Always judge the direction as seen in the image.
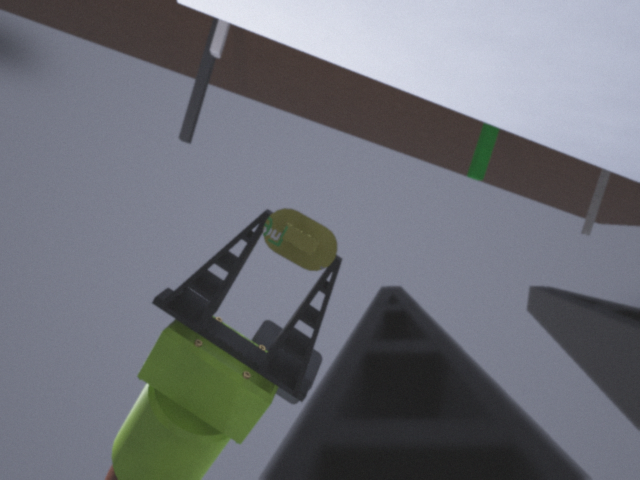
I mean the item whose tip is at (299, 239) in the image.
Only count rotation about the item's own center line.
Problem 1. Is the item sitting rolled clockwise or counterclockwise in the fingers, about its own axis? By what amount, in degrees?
4° counterclockwise
